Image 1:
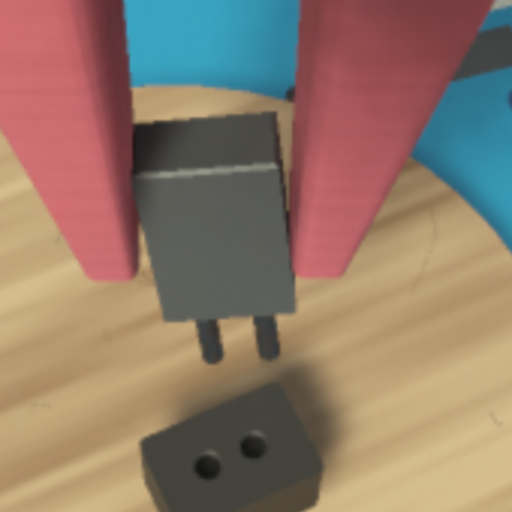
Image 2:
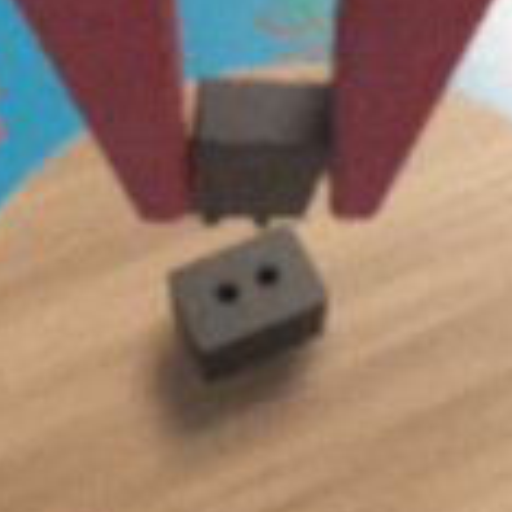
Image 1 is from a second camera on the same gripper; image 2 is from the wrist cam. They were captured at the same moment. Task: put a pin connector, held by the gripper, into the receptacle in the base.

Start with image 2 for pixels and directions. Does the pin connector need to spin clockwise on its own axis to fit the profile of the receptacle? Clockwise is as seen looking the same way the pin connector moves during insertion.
No
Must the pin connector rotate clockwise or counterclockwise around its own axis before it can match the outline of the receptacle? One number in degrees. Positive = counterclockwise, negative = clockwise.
24
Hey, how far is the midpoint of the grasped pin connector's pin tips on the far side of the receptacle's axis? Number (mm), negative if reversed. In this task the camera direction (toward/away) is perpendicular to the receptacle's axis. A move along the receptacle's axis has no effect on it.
-2.0
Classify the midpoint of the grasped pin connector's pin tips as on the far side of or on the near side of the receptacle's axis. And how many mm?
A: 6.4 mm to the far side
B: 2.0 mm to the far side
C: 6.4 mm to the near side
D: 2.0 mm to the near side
D
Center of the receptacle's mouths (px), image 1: (231, 455)
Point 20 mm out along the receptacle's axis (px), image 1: (231, 370)
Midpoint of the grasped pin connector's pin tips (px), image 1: (241, 353)
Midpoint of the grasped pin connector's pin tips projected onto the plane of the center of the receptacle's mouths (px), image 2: (239, 301)
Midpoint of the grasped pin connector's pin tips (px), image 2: (236, 219)
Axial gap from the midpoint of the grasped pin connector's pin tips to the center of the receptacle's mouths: 19.2 mm
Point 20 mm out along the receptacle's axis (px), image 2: (244, 197)
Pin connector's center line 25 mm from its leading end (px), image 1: (207, 164)
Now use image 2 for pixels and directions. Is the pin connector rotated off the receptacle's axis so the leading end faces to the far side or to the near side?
Far side
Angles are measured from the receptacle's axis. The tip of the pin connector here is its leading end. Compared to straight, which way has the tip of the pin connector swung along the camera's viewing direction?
Away from the camera
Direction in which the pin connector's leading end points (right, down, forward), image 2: [-0.10, 0.36, 0.93]
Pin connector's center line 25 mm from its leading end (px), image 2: (262, 123)
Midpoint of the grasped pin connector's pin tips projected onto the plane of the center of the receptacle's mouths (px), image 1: (239, 436)
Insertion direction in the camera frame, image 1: [0.01, 0.52, 0.85]
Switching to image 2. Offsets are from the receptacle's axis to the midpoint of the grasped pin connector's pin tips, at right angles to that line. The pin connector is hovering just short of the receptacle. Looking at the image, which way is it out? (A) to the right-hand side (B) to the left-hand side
B
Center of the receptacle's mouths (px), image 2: (247, 284)
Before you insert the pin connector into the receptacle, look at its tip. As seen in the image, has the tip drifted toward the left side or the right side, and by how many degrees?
The left side, 6 degrees
